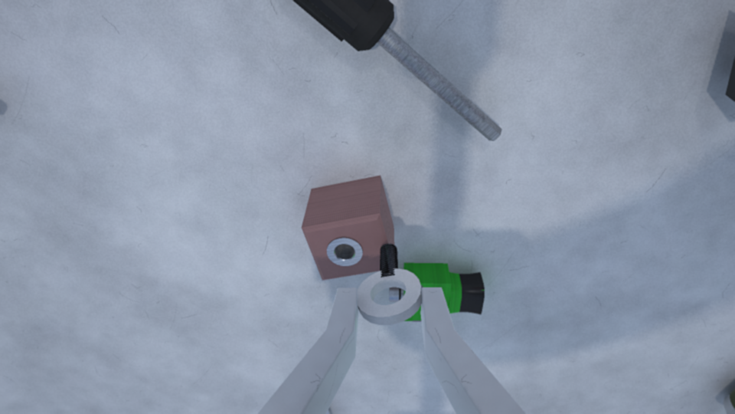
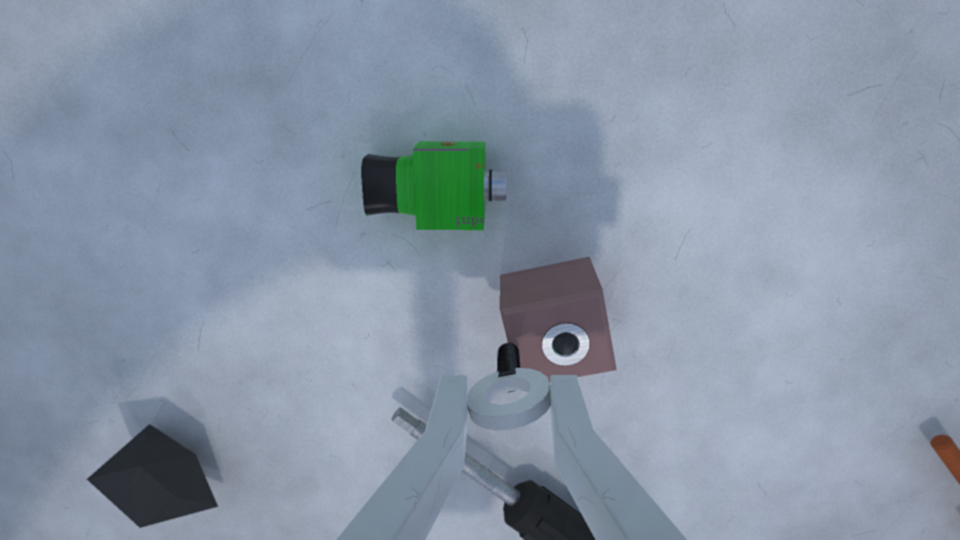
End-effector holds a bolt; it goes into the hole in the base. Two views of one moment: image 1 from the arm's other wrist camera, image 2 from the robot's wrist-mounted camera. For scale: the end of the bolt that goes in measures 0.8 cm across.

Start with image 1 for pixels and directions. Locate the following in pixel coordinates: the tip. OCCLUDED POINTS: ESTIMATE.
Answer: (388, 249)

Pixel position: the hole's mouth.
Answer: (344, 252)

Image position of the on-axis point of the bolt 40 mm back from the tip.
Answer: (389, 317)

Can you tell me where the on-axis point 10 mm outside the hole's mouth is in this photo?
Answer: (342, 267)

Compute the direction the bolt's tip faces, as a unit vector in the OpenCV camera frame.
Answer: [0.03, -0.56, 0.83]

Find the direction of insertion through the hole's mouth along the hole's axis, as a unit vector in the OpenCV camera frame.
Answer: [0.03, -0.56, 0.83]

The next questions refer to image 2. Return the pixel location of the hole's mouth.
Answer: (565, 344)

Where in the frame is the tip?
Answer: (508, 352)

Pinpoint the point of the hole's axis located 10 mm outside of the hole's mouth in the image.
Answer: (568, 358)

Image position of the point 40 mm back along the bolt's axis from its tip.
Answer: (509, 419)

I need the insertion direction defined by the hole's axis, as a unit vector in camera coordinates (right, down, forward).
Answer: [0.04, -0.35, 0.94]

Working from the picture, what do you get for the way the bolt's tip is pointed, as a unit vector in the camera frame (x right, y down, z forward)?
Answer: [0.04, -0.35, 0.94]

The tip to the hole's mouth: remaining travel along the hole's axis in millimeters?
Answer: 1.0 mm

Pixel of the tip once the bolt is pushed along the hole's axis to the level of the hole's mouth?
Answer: (508, 350)

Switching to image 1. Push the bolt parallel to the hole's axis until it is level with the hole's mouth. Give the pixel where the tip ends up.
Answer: (388, 248)
